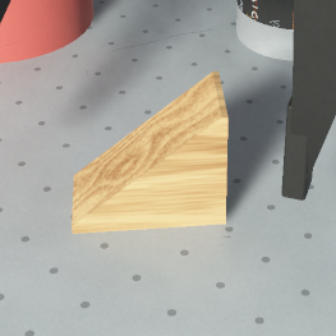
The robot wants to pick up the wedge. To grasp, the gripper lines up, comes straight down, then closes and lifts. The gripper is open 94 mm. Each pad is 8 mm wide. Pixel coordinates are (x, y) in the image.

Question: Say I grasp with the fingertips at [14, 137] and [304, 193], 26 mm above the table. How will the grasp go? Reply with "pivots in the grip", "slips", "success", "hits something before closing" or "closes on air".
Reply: slips
